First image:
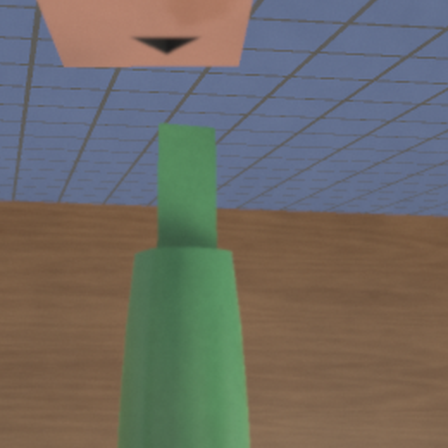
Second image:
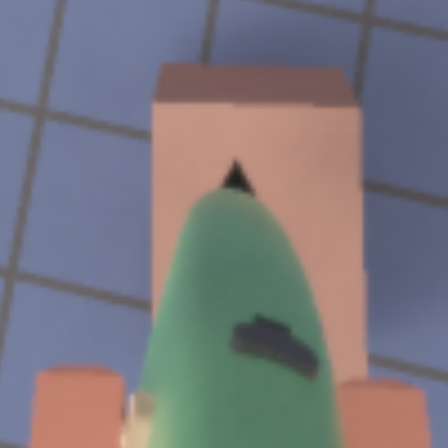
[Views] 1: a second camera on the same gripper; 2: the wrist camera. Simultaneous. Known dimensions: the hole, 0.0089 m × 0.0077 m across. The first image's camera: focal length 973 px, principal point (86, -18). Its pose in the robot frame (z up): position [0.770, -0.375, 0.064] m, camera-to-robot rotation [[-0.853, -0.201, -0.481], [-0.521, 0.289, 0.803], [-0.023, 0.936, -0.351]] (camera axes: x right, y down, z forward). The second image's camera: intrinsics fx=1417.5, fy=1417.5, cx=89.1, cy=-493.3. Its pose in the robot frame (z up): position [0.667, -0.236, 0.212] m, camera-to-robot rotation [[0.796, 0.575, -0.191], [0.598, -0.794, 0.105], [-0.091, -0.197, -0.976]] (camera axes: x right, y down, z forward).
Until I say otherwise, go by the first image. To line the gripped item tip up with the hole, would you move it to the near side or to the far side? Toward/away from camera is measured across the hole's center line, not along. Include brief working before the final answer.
The first image: tip at (182, 128), hole at (166, 43)
The second image: tip at (220, 224), hole at (236, 206)
Let g be the gap along the axis, d the offset away from the first image's camera, and s the offset to the right in the first image
s ≈ 2.0 mm
In the first image it looks 11.1 mm out along the axis: 0.96 g + 0.29 d = 11.1
In the second image it looks 1.9 mm out along the axis: 0.25 g - 0.97 d - 0.03 s = 1.9
Solving: g = 11.3 mm, d = 0.9 mm
So: Near side

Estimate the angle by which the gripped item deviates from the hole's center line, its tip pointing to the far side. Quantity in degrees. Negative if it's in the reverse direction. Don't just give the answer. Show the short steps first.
If it were straight, the gripped item would be seen about 78° from end-on
It's seen about 78° from end-on
Its tail end leans 78 - 78 = 0°
So: 0

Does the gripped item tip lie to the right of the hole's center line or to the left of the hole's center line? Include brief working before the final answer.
Tip at (182, 128), hole at (166, 43)
Gap along the axis ≈ 11.3 mm
Pushed straight in, it lands at (181, 45)
Its miss has a component of 14.8 px right
Scale that way ≈ 7.53 px/mm
Offset = 14.8 / 7.53 = 2.0 mm
So: Right

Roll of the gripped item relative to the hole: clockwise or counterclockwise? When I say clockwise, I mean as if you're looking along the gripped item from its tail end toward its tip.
Clockwise

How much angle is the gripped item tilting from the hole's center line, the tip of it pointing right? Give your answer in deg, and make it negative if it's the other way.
1
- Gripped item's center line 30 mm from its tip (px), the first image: (181, 377)
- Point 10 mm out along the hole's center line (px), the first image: (166, 117)
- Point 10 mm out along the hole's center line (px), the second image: (237, 231)
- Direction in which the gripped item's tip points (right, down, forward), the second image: [0.08, 0.20, 0.98]
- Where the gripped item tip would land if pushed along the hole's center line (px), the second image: (220, 197)

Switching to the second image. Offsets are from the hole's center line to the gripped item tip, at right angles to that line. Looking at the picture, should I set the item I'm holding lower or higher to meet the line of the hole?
lower

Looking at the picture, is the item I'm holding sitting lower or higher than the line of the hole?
higher
